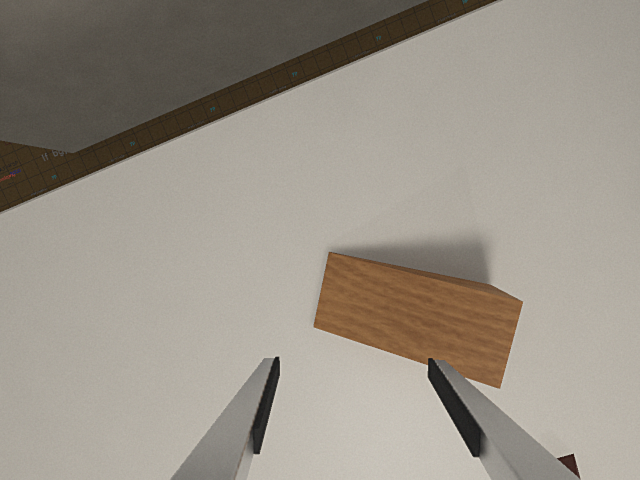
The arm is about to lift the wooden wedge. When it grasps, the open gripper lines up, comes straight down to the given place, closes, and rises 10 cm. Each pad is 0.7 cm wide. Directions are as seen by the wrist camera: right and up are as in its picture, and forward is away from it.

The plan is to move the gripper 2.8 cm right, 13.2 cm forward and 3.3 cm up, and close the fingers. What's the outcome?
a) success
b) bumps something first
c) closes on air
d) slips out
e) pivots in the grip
c

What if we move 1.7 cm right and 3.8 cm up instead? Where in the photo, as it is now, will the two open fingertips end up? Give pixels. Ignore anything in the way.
(330, 253) and (478, 254)

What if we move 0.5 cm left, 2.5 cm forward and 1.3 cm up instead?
(274, 314) and (398, 315)

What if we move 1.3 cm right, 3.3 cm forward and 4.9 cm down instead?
(317, 455) and (436, 457)

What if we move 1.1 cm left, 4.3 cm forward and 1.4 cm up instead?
(265, 304) and (376, 305)

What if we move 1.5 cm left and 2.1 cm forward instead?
(248, 348) and (375, 349)

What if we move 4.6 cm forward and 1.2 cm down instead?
(289, 358) and (399, 360)

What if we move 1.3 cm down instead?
(279, 403) and (427, 405)
